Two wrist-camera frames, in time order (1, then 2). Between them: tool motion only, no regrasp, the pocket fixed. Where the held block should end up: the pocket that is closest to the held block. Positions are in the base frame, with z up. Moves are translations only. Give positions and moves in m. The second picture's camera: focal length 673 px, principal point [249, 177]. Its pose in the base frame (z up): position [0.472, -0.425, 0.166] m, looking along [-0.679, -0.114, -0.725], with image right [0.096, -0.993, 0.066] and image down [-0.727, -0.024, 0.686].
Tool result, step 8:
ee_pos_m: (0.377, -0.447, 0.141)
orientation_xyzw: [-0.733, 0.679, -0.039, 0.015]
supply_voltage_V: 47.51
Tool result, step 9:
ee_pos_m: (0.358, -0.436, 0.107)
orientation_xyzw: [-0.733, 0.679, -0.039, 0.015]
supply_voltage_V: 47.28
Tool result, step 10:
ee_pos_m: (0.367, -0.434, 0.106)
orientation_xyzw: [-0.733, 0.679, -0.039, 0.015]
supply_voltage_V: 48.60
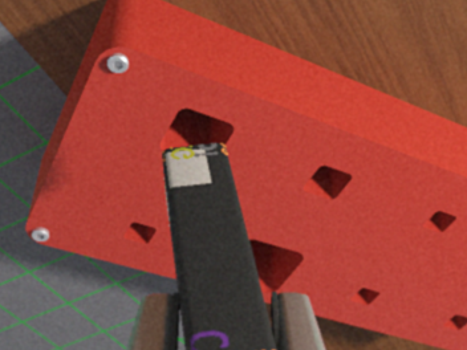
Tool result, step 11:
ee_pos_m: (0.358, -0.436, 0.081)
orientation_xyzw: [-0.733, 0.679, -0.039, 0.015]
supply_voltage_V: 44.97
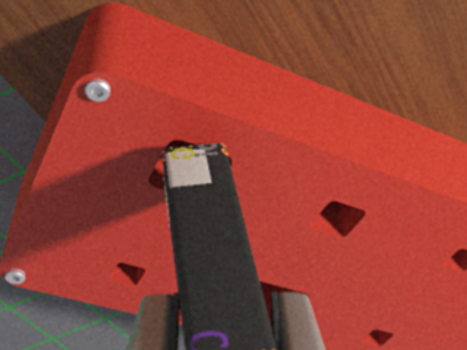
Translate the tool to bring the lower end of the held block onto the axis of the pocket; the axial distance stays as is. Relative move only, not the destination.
(-0.005, 0.001, 0.000)
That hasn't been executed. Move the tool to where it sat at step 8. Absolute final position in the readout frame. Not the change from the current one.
(0.377, -0.447, 0.141)
